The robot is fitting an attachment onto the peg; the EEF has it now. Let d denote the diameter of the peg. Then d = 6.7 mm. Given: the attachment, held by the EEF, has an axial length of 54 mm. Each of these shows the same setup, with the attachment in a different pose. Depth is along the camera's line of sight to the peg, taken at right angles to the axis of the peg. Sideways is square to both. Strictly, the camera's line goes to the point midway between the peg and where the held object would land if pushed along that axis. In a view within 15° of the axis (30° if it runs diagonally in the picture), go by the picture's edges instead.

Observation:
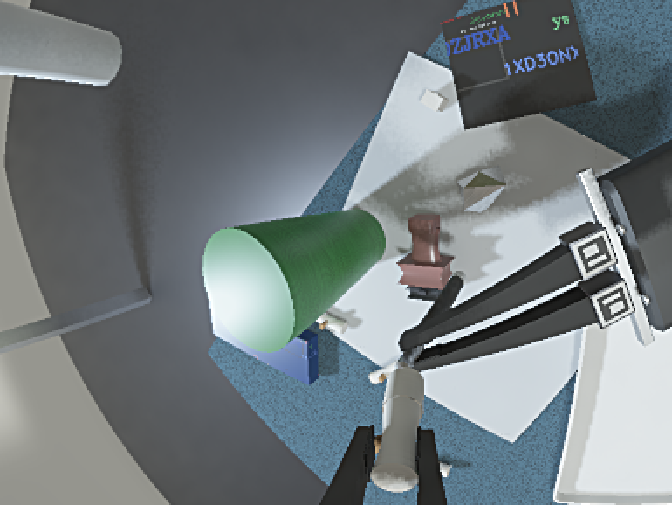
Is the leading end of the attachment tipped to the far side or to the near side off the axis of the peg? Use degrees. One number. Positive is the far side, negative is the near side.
8
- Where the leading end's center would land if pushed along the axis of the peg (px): [412, 371]

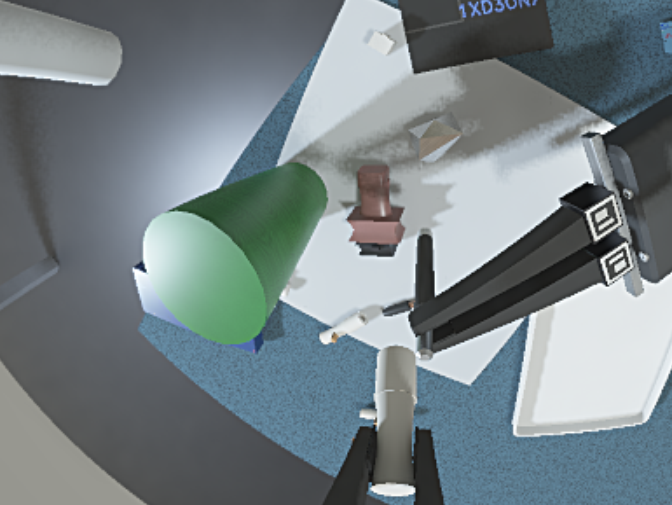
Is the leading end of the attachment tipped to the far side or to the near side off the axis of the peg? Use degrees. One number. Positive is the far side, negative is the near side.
-12
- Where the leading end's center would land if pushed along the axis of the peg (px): [397, 349]

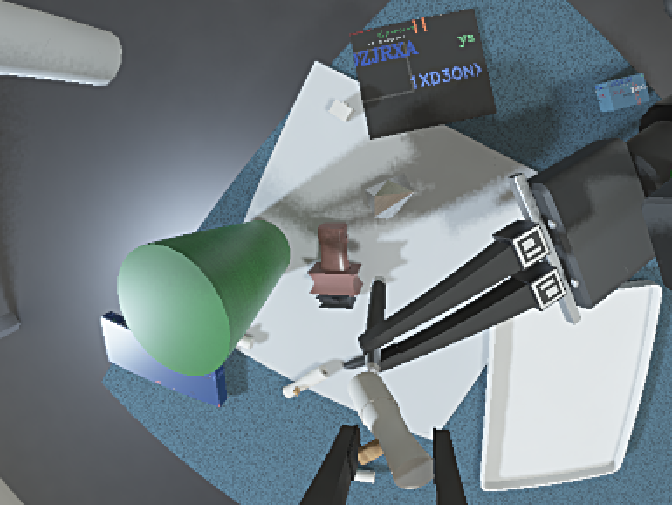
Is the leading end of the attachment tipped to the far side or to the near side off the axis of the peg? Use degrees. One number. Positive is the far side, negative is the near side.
4
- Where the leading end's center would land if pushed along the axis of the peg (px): [367, 368]

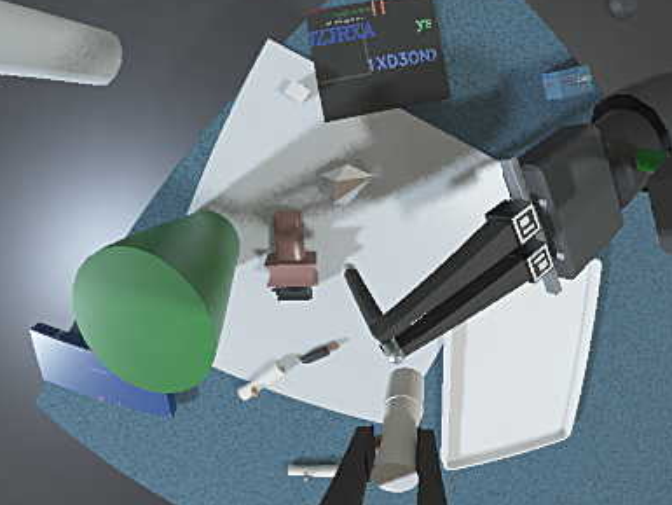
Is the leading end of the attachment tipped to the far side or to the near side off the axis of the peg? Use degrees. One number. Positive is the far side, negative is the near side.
10
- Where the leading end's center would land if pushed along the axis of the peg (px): [397, 366]

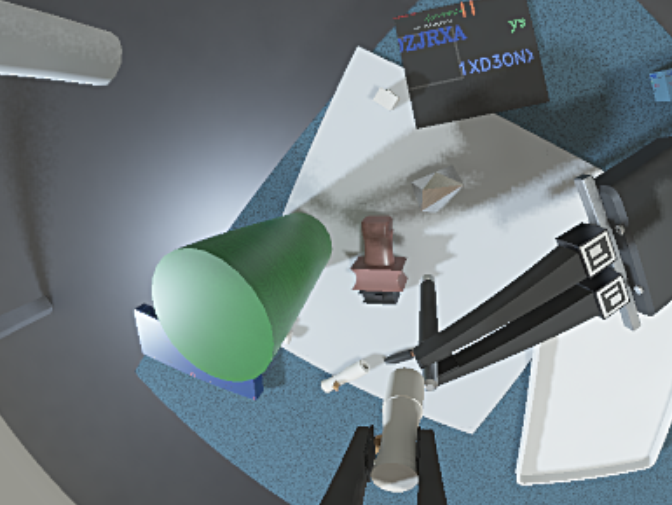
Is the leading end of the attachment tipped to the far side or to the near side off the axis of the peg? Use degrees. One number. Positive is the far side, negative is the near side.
3
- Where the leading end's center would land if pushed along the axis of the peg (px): [406, 379]

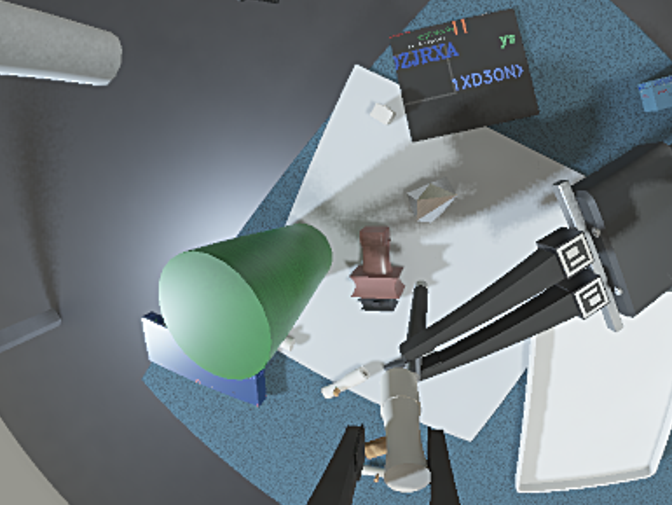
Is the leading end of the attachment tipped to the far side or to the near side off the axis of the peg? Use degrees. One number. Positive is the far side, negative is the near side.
1
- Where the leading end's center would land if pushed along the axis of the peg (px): [400, 366]
